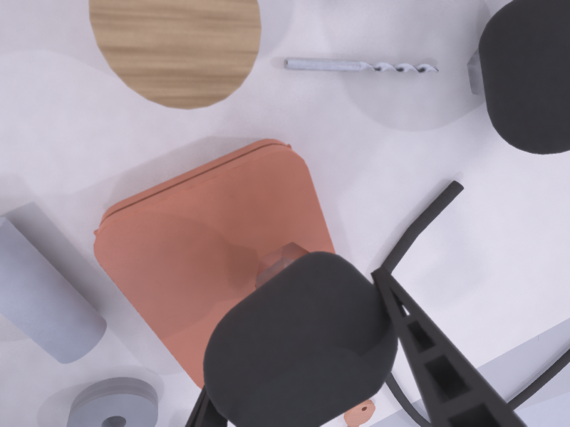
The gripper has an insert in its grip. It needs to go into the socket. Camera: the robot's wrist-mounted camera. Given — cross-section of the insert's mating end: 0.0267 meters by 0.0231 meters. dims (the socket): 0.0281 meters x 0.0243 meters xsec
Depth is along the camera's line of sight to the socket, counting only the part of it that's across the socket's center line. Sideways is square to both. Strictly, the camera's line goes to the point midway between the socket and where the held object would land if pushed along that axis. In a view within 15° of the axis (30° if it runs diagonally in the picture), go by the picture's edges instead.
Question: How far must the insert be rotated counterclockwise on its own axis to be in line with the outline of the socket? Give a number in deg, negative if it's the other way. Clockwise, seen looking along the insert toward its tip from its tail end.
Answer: -22

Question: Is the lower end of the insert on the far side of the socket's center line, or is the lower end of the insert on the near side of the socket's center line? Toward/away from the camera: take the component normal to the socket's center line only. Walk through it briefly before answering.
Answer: Tip at (289, 283), socket at (286, 271)
Gap along the axis ≈ 11.3 mm
Pushed straight in, it lands at (280, 266)
Its miss has a component of 6.8 px to the near side
Scale that way ≈ 1.93 px/mm
Offset = 6.8 / 1.93 = 3.5 mm
Answer: Near side

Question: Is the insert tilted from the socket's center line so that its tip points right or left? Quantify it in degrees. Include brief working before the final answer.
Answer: Tip at (289, 283)
30 mm back along its center line: (297, 348)
If it were straight, that would be at (321, 342)
The difference has a component of 23.4 px left
At about 3.33 px/mm, that's 23.4 / 3.33 = 7.0 mm
Its tail end leans asin(7.0 / 30) = 13° that way, so its tip points right
Answer: Right, 13°

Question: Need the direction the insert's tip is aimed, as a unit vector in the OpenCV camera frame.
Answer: [-0.07, -0.48, 0.88]

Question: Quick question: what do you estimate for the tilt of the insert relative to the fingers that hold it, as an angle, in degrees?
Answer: 7°
